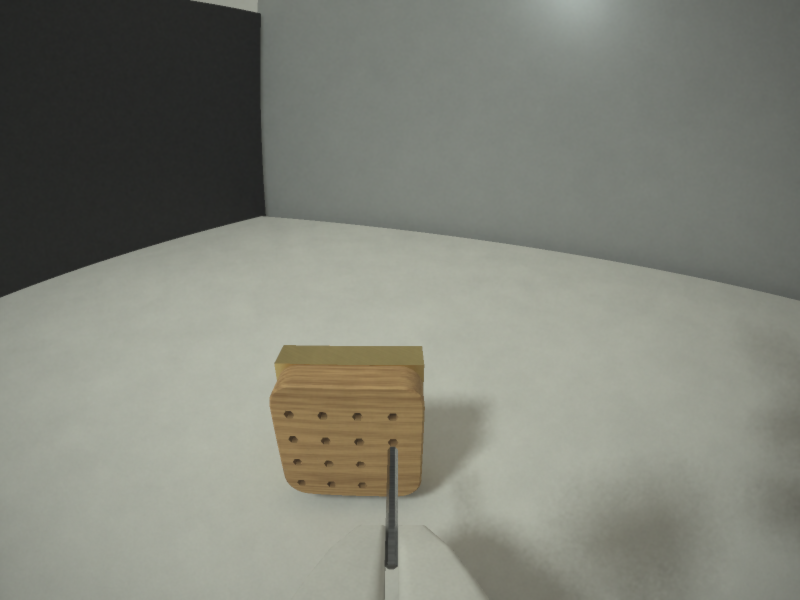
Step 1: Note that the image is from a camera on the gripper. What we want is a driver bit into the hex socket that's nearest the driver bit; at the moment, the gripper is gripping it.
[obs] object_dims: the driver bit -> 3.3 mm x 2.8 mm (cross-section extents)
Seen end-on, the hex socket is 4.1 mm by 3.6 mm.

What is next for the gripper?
It's lined up and straight, so slide it straight in.
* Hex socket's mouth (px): (392, 417)
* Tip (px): (392, 449)
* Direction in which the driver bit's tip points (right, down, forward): [0.00, -0.37, 0.93]
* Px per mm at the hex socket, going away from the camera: 2.2
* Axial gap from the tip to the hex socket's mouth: 17.1 mm
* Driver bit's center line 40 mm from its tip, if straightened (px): (391, 551)
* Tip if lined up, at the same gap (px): (392, 449)
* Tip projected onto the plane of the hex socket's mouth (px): (393, 417)
